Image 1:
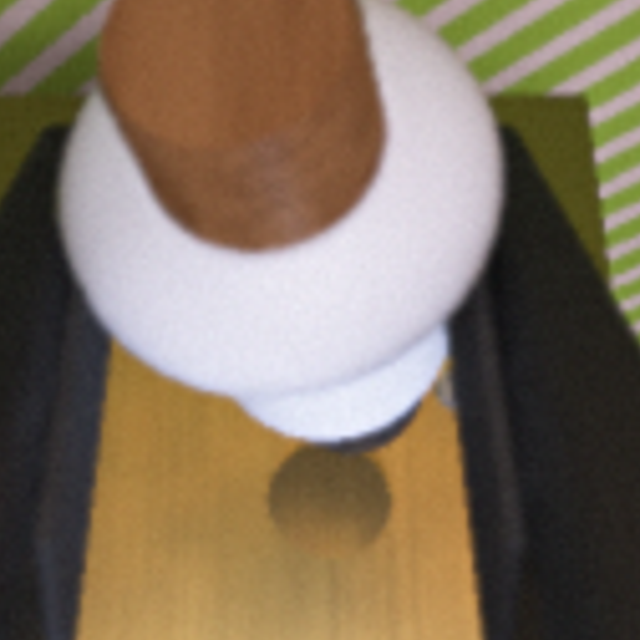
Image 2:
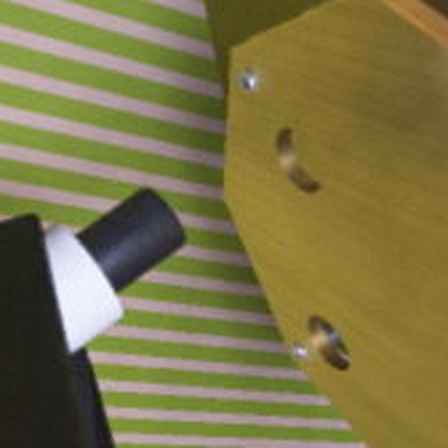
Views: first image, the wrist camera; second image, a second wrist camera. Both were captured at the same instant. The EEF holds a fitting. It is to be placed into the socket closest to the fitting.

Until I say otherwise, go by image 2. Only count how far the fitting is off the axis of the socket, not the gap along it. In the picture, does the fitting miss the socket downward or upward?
It misses upward in the picture.
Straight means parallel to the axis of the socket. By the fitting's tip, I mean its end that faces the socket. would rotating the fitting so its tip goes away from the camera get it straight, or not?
yes
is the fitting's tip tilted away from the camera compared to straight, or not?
no
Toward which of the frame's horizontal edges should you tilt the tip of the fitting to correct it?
Toward the bottom edge
